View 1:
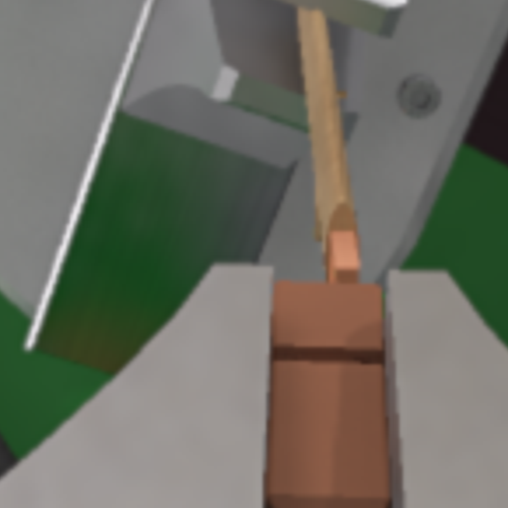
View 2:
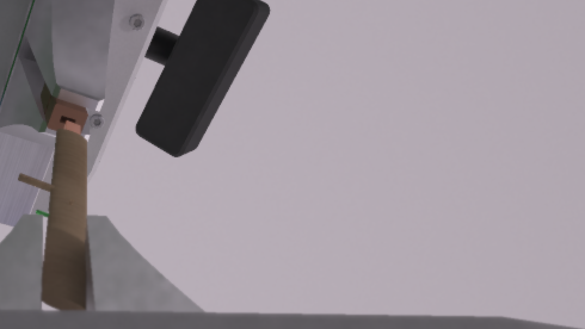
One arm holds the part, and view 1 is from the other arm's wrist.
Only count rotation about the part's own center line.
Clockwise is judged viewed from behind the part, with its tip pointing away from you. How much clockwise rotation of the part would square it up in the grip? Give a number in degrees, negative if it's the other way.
-20
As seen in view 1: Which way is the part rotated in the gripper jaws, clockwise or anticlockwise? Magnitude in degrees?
anticlockwise, 20°
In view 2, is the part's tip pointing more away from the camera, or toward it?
away
